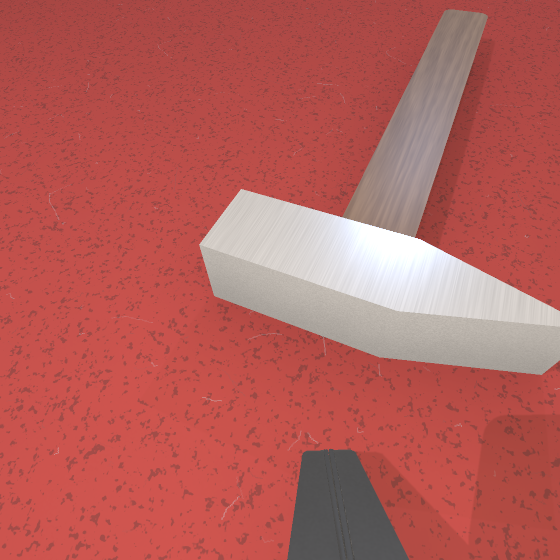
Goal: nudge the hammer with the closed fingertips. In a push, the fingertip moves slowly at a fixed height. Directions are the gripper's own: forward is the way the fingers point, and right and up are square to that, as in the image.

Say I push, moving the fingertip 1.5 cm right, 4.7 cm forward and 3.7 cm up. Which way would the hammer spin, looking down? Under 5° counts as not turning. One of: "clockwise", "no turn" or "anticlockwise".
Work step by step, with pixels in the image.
The push goes from (328, 455) to (353, 276).
In the image, it goes mostly up.
The center of mass is at (357, 256).
The push's line passes through the center of mass.
Pushing up, through the center of mass, slides it with almost no turn.
Answer: no turn
